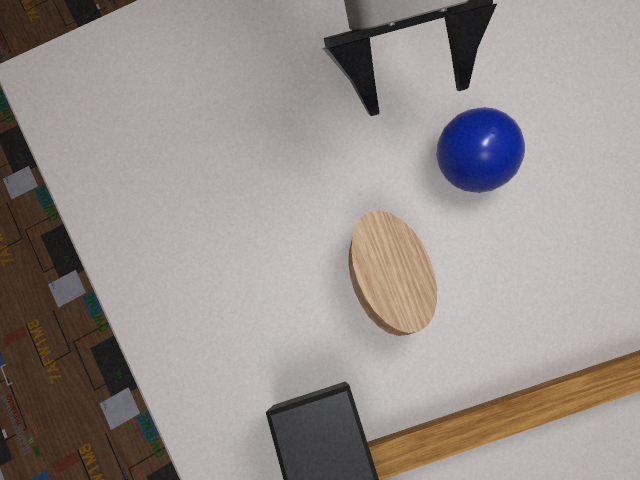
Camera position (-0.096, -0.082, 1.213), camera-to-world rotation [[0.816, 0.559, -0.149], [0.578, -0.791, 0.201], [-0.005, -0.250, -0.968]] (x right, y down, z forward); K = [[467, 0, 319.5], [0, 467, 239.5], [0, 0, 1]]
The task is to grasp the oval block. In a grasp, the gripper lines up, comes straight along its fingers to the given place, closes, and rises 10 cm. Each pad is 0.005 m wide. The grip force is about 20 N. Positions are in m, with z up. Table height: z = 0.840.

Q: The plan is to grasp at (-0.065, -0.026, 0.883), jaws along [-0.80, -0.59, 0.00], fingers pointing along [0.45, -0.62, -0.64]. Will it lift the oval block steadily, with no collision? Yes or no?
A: No
